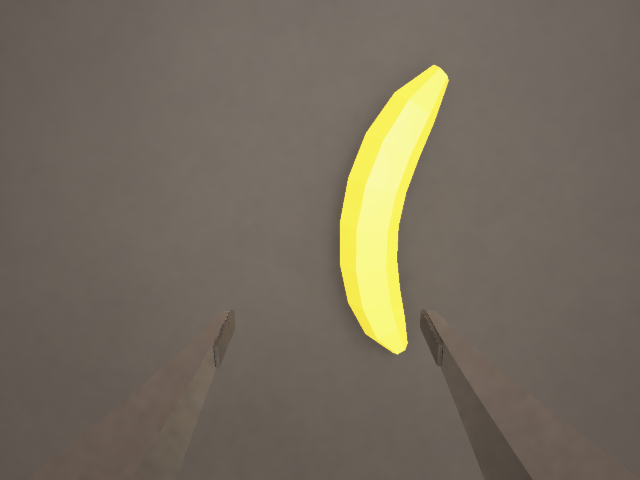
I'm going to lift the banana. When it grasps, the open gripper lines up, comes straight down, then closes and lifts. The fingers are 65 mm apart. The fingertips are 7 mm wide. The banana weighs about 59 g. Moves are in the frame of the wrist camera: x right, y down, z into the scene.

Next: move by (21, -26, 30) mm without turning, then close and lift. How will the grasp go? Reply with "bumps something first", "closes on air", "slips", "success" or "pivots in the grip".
closes on air

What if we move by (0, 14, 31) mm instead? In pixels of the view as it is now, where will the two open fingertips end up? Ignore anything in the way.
(250, 337) and (402, 336)

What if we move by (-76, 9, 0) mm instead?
(19, 345) and (203, 344)
